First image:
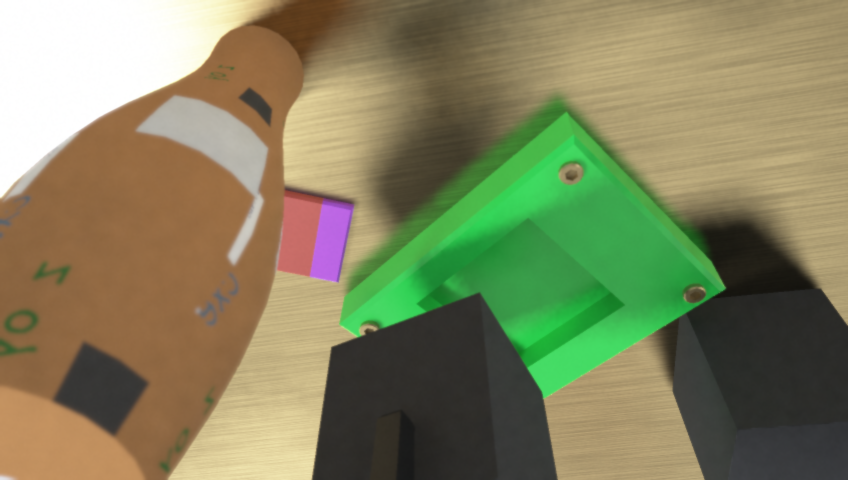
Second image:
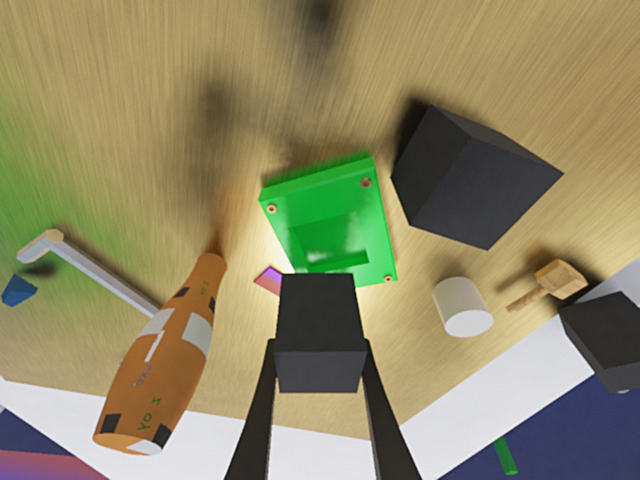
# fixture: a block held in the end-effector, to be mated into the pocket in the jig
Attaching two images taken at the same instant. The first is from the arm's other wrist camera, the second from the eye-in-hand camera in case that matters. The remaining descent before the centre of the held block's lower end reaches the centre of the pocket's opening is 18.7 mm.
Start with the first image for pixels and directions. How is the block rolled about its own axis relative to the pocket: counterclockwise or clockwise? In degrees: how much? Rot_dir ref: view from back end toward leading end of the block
Clockwise, 19 degrees
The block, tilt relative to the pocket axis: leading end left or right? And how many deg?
Left, 1 degree
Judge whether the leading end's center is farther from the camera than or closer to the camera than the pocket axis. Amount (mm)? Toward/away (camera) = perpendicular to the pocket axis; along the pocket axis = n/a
Farther, 0.8 mm
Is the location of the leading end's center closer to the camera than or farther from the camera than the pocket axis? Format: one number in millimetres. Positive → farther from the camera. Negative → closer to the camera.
0.8
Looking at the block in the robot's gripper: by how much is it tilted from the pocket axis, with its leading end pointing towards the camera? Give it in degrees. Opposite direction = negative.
3
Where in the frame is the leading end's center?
[440, 369]
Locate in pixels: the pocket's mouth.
[520, 304]
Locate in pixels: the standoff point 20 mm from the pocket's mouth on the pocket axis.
[528, 367]
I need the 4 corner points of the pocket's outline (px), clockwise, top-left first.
[415, 303], [528, 217], [625, 305], [513, 376]
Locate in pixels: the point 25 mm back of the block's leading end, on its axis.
[442, 473]
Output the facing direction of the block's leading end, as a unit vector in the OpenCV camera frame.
[0.00, -0.62, 0.79]
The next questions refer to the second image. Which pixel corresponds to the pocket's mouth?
[330, 246]
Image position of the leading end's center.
[316, 296]
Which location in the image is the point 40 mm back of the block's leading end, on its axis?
[319, 373]
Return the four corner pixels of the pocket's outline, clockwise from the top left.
[287, 228], [355, 211], [369, 263], [309, 275]
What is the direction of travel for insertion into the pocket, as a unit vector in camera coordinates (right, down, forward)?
[0.05, -0.62, 0.78]
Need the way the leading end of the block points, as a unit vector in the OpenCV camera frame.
[0.00, -0.62, 0.79]
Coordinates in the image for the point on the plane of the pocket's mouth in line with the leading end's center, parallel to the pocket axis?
[317, 270]
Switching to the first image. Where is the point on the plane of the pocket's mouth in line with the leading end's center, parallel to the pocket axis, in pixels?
[440, 311]
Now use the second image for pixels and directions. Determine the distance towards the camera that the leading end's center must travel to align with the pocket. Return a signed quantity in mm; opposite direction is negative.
17.7
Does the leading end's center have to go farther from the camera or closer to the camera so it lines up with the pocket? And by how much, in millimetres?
Closer, 17.7 mm
